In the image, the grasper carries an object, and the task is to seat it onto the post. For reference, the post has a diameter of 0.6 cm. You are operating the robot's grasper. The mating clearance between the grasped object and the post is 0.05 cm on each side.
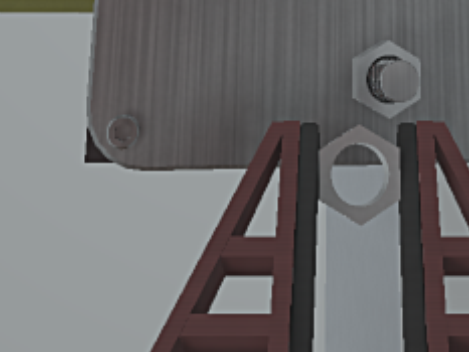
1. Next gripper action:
Tilt the object's rear end 5.5° right and 7.5° down in the image, pivoting on its leading end. Shift the object 9 mm right and 10 mm up in the image. Then guide it straight on.

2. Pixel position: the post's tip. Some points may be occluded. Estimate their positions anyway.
(400, 81)

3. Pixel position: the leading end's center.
(356, 174)

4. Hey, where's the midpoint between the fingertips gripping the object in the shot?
(358, 129)

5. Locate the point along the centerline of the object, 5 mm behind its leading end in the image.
(360, 174)

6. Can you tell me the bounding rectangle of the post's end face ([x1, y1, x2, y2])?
[380, 60, 420, 102]

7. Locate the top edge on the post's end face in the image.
(400, 60)

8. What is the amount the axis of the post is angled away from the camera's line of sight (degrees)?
13.6°

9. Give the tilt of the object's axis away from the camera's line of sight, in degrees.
5.2°

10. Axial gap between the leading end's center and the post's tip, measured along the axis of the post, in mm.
Can't tell exactly from nearly end-on: roughly 0 to 16 mm. A look from the side would settle it.

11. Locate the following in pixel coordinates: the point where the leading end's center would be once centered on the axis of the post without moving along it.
(424, 86)

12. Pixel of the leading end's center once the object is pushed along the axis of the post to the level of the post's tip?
(338, 160)
